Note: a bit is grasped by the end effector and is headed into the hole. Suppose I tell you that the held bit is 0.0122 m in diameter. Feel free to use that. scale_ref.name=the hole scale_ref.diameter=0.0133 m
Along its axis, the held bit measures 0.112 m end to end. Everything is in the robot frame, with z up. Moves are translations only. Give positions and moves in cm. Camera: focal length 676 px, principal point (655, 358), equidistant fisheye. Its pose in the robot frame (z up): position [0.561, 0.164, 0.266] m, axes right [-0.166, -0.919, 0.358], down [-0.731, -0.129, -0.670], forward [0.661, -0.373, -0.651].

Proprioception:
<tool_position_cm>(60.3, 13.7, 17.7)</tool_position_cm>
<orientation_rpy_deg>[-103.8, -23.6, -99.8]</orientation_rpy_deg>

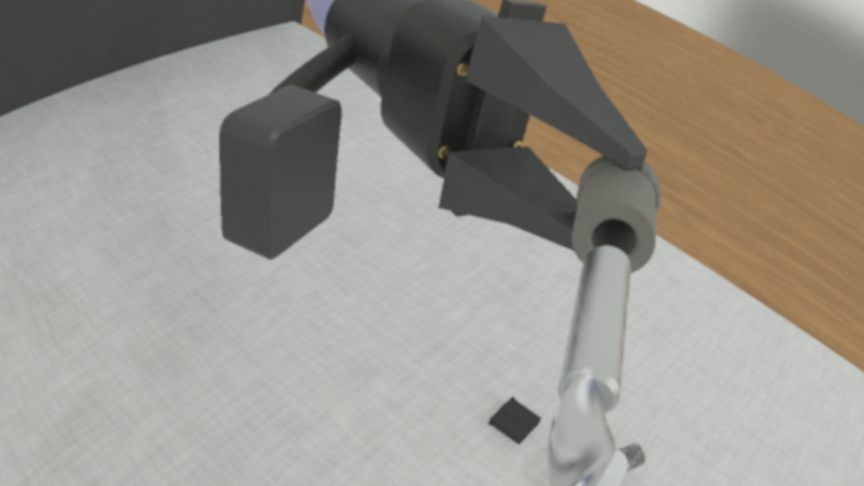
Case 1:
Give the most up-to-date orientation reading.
[-103.8, -23.6, -99.8]
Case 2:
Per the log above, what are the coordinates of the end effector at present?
(60.3, 13.7, 17.7)
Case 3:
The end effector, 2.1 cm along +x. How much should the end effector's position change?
(2.1, 0.0, 0.0)
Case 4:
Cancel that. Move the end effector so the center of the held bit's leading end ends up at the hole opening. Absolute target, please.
(62.7, 12.9, 16.8)
